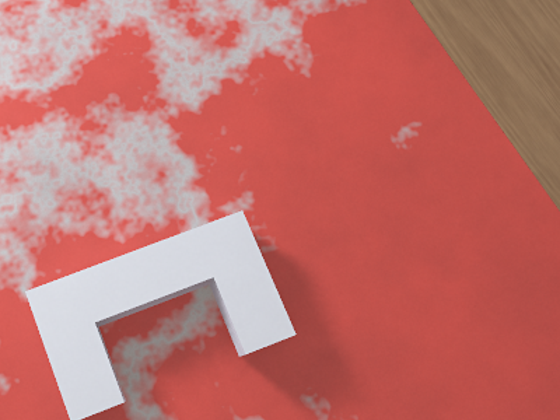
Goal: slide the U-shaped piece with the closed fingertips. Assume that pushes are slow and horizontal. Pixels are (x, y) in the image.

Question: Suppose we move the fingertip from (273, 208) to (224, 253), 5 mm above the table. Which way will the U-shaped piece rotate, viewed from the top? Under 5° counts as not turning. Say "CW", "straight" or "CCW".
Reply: straight
